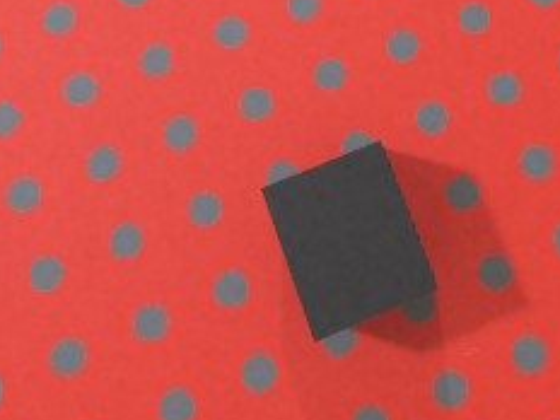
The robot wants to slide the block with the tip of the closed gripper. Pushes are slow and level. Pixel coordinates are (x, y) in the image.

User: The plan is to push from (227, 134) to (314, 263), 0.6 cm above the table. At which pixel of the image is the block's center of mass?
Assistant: (353, 235)

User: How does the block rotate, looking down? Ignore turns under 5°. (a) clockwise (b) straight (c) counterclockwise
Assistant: c
